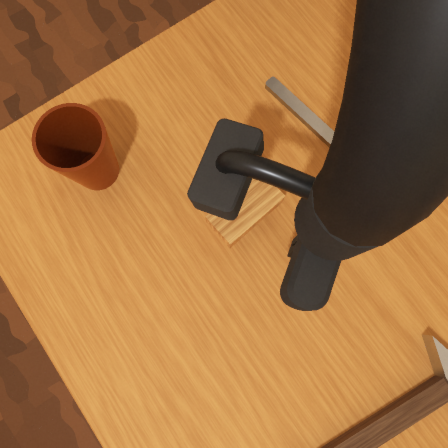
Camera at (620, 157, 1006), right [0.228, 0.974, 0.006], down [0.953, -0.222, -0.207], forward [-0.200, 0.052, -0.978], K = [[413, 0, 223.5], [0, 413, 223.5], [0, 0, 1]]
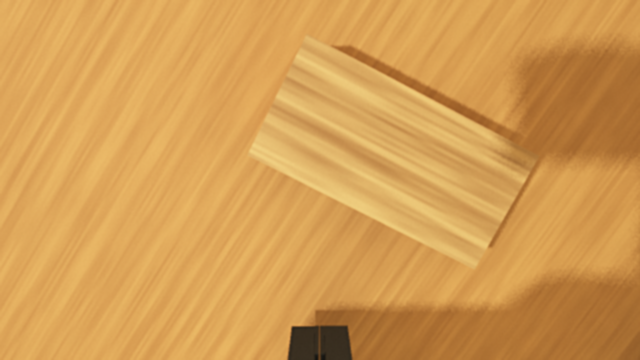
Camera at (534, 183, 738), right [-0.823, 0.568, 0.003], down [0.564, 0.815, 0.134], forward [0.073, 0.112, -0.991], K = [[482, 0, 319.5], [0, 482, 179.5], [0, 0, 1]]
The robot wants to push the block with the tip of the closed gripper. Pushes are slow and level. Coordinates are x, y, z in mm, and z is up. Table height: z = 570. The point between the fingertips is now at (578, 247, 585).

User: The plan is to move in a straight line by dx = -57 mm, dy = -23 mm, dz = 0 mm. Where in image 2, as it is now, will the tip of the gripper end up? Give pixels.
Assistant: (425, 197)

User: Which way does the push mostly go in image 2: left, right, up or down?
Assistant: up

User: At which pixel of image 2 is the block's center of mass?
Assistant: (386, 151)

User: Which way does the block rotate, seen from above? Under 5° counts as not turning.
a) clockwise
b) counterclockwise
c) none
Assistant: b
